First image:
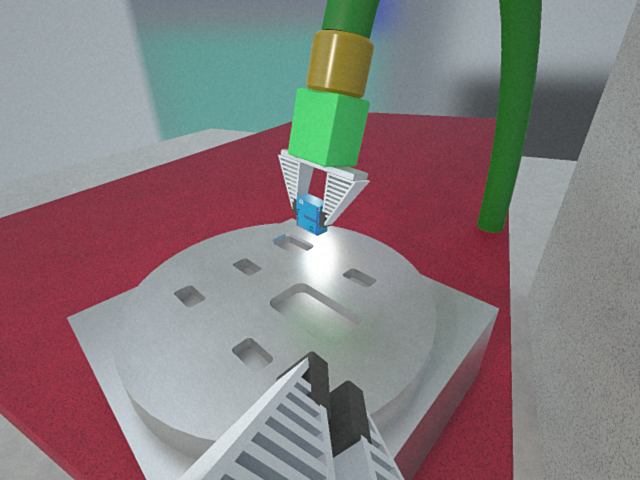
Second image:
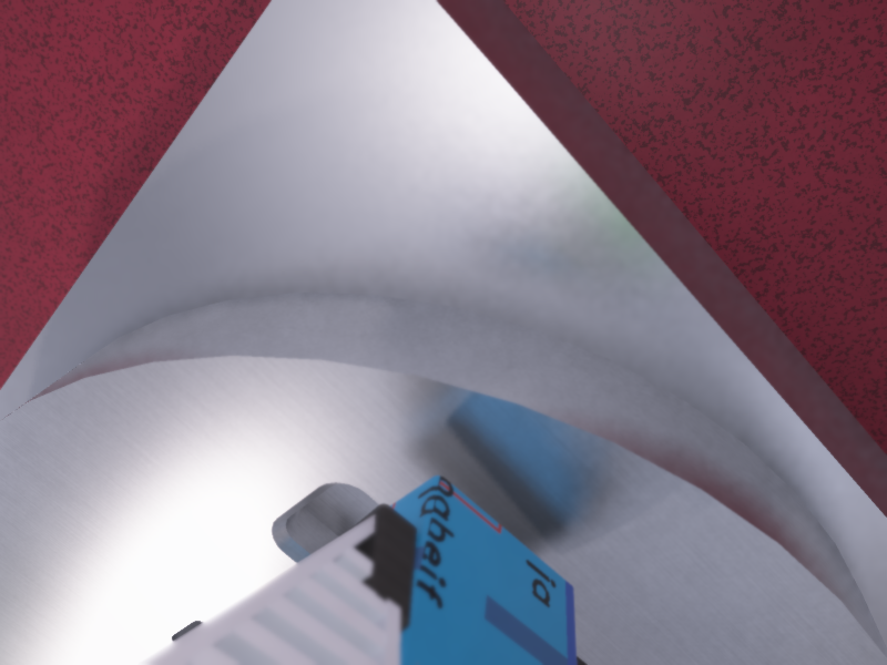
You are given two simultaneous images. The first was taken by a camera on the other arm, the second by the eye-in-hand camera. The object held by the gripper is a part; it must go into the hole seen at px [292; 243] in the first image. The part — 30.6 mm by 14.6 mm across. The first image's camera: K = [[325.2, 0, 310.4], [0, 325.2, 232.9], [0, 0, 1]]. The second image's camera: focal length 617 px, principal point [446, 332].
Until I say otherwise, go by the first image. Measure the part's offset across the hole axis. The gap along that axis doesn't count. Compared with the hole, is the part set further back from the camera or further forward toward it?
Further back

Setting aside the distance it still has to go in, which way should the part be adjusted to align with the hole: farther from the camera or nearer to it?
Nearer

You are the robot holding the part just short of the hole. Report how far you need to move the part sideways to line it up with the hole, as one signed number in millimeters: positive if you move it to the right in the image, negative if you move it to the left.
-19 mm

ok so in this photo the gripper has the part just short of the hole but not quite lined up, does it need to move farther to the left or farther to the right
farther to the left

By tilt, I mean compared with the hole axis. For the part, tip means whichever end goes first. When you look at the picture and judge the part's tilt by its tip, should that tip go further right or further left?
The tip should go further right.

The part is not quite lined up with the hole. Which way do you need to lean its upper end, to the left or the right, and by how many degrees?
To the left, 3°

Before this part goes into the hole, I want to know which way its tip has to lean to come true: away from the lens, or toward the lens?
Toward the lens

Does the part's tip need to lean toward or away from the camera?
It needs to lean toward the camera.
